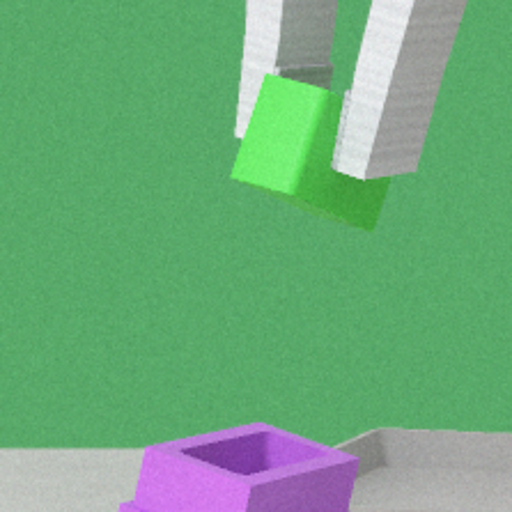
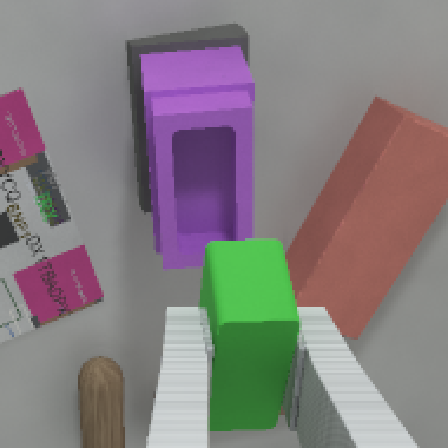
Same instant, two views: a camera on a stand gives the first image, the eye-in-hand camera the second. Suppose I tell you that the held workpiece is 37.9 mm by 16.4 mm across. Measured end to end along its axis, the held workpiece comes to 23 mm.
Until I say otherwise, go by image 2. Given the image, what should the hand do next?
Swing the held workpiece's back end 14° toward the camera, pivoting on its leading end. Roll it 5° counterclockwise, as seen from its back end. Shift the held workpiece 2.0 mm left. Then slide it straight in.

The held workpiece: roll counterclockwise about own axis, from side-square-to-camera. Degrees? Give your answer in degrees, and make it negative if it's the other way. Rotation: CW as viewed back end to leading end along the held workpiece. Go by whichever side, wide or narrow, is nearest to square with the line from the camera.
-13

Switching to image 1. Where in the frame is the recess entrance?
(255, 452)

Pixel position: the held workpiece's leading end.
(303, 205)

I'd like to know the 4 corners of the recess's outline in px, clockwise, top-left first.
(175, 450), (267, 430), (332, 454), (243, 476)

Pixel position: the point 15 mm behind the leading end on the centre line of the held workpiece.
(325, 139)

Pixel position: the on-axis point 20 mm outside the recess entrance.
(275, 364)

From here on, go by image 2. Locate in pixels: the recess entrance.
(205, 193)

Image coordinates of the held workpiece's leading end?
(235, 300)

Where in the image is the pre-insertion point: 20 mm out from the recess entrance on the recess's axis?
(212, 227)

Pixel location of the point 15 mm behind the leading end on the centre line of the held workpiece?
(244, 351)

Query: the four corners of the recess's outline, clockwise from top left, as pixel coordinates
(171, 130), (235, 125), (236, 250), (178, 255)

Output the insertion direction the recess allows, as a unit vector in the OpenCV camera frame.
[-0.01, -0.57, 0.82]

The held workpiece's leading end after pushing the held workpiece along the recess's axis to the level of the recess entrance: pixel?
(212, 192)

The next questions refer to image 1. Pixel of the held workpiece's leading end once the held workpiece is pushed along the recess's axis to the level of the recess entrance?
(248, 449)

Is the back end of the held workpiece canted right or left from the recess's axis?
Right

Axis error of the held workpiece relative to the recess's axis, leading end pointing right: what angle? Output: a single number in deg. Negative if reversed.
-6
